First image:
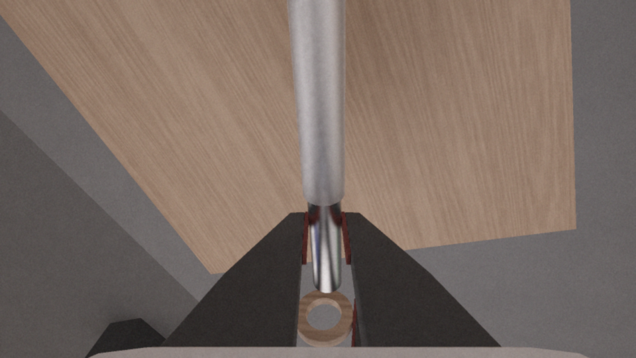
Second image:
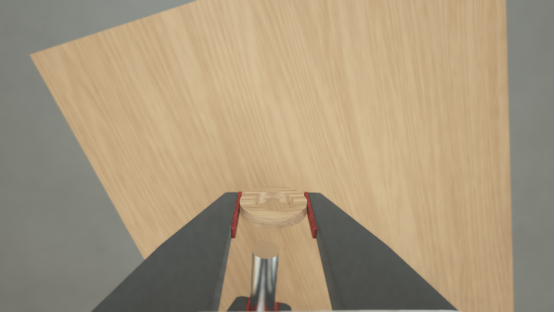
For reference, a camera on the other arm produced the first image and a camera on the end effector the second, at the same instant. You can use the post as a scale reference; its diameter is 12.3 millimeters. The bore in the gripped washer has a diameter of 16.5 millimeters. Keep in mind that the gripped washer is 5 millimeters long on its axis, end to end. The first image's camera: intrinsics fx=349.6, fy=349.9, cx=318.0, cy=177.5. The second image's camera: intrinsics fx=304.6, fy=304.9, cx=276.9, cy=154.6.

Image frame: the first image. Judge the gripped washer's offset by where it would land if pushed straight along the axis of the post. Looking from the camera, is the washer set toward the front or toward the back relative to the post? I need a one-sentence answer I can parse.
It is set toward the front.
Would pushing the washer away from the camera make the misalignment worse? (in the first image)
No
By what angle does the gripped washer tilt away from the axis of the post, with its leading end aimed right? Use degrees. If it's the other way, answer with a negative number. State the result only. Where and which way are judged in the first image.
-3
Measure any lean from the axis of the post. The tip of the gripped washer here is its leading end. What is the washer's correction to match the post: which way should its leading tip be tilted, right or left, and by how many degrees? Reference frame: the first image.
Right, 3 degrees
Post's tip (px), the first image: x=327, y=280
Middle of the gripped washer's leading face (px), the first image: x=323, y=313
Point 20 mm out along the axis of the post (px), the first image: x=328, y=308
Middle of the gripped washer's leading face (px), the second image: x=273, y=210
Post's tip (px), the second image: x=265, y=249
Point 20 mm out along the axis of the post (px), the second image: x=268, y=209
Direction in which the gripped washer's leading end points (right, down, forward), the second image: [-0.02, 0.94, 0.34]
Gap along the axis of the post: 21 mm
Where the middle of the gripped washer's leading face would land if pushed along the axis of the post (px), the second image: x=270, y=252
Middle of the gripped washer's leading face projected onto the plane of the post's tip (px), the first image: x=322, y=284
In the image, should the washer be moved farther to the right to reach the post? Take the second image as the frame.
No
